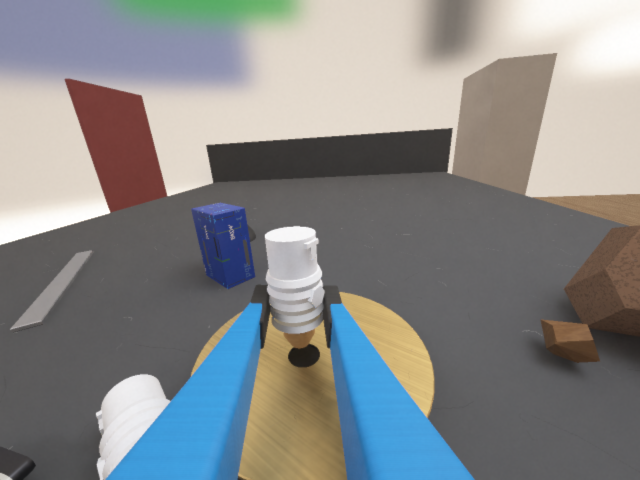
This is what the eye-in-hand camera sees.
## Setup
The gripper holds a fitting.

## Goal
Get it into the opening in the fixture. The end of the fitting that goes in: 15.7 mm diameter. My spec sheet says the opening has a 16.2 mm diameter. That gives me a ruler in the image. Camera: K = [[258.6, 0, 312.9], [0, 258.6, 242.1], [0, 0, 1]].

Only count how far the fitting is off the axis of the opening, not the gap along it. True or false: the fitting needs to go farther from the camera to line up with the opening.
False

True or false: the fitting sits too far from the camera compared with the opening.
True

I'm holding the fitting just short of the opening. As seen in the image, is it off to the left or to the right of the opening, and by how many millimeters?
To the left, 1.3 mm
